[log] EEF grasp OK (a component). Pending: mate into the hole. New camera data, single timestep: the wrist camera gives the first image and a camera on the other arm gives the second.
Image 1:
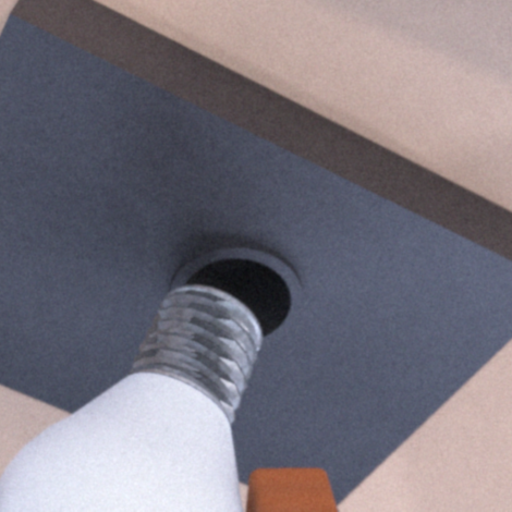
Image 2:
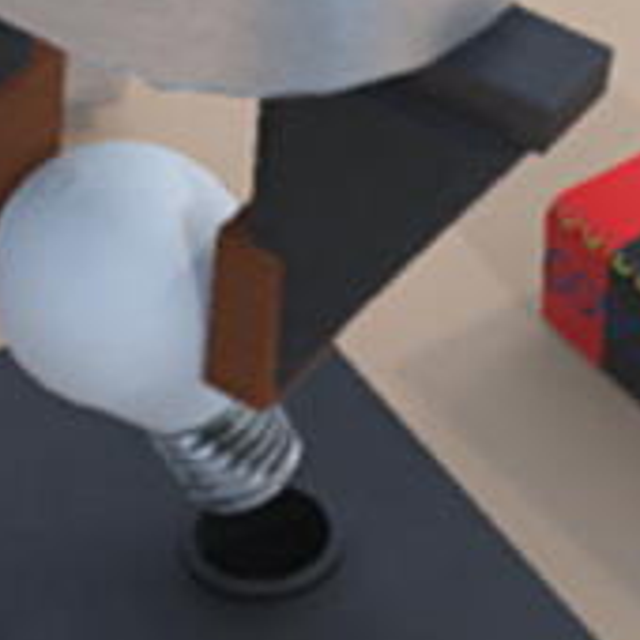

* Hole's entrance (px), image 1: [235, 301]
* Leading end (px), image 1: [212, 319]
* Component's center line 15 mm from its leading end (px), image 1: [170, 418]
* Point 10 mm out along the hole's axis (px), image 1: [238, 355]
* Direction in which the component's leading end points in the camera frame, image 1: [0.39, -0.60, 0.70]
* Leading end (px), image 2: [246, 468]
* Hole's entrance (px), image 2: [262, 531]
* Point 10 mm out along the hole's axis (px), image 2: [259, 468]
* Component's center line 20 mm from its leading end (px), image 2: [167, 346]
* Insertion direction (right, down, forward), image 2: [0.02, 0.72, 0.69]
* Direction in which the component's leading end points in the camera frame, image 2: [0.40, 0.66, 0.63]
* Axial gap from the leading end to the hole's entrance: 6 mm
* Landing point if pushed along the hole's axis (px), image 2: [248, 507]
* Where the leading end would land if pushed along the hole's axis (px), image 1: [212, 287]

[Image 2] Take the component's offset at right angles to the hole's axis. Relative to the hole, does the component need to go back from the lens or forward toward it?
Forward toward the lens, 4 mm.

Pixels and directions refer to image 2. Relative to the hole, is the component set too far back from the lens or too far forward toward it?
Too far back from the lens, 4 mm.

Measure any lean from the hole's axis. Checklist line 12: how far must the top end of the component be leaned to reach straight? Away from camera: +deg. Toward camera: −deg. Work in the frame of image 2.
-2°

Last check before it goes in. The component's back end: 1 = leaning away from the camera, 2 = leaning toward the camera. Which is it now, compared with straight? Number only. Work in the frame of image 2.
1

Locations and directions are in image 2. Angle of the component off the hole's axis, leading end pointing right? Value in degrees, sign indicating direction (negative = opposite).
22

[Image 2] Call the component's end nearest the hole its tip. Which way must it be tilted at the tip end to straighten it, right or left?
left

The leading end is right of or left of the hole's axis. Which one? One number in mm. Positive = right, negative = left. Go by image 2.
-1

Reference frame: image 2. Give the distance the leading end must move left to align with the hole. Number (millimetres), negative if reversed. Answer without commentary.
-1
